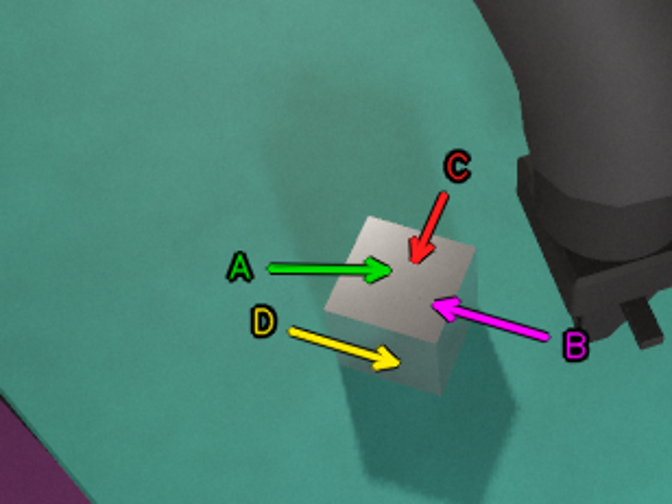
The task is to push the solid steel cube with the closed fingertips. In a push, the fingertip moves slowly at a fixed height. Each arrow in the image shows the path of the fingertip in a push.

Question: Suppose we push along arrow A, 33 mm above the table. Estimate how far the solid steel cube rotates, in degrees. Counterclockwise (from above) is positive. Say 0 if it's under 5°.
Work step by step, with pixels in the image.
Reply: The push goes from (271, 268) to (386, 270).
In the image, it goes mostly right.
The center of mass is at (405, 307). Projected to the push's height, it's at (404, 302).
The push's line passes above the center of mass.
Pushing right, above the center of mass, turns it clockwise.
Answer: -24
